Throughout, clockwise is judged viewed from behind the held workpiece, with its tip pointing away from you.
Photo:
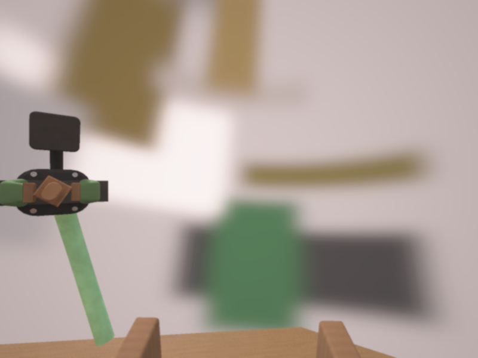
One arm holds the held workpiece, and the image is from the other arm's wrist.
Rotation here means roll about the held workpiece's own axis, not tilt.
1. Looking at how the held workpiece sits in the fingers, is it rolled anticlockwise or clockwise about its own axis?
Anticlockwise
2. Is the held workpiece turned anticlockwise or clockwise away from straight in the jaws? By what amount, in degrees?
Anticlockwise, 32 deg
